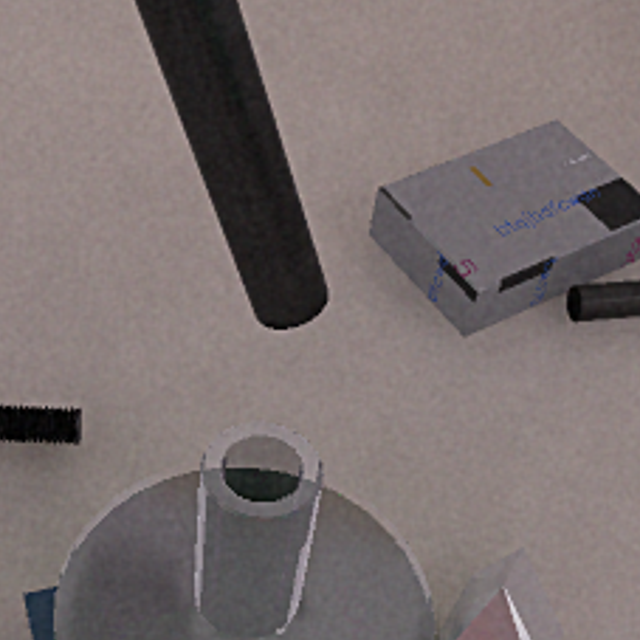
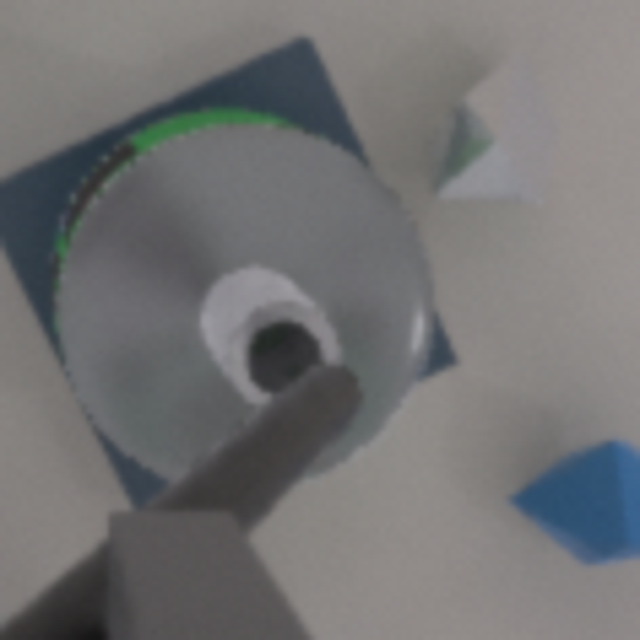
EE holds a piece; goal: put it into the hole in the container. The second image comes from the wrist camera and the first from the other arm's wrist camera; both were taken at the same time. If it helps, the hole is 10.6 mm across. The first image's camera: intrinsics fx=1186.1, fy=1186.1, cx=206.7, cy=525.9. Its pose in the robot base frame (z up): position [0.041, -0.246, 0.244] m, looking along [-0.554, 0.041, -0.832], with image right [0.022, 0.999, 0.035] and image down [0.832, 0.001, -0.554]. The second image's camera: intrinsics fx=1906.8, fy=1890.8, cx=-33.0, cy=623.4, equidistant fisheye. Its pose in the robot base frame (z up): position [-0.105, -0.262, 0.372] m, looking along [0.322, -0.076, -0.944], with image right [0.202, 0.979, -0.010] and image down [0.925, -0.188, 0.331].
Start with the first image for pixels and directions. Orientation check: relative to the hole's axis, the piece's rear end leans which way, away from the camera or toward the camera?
away
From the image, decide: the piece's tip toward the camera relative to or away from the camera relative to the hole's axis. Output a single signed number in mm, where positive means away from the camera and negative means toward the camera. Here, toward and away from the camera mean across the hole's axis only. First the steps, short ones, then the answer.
The first image: tip at (291, 302), hole at (262, 468)
The second image: tip at (328, 397), hole at (284, 359)
Let g be the gap along the axis, d the offset away from the first image's camera, and s the offset to the right in the first image
s ≈ 0.9 mm
In the first image it looks 18.1 mm out along the axis: 0.6 g + 0.8 d = 18.1
In the second image it looks 6.8 mm out along the axis: 0.25 g - 0.78 d + 0.57 s = 6.8
Solving: g = 28.7 mm, d = 1.1 mm
So: 1.1
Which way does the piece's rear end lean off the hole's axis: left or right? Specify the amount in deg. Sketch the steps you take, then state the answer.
Tip at (291, 302)
30 mm back along its center line: (205, 54)
If it were straight, that would be at (323, 55)
The difference has a component of 119.1 px left
At about 11.37 px/mm, that's 119.1 / 11.37 = 10.5 mm
Its rear end leans asin(10.5 / 30) = 20° that way, so its tip points right
So: left, 20°
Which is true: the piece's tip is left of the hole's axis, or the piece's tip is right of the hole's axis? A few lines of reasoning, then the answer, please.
Tip at (291, 302), hole at (262, 468)
Gap along the axis ≈ 28.8 mm
Pushed straight in, it lands at (270, 462)
Its miss has a component of 6.9 px right
Scale that way ≈ 7.84 px/mm
Offset = 6.9 / 7.84 = 0.9 mm
So: right
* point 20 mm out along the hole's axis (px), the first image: (275, 363)
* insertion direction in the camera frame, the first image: [-0.03, 0.55, 0.83]
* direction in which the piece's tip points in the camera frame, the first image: [0.31, 0.59, 0.74]
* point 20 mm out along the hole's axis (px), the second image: (309, 390)
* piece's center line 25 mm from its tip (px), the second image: (285, 438)
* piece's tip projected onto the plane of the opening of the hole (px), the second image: (291, 350)
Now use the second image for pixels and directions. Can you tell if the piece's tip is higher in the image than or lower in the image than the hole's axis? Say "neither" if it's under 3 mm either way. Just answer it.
neither
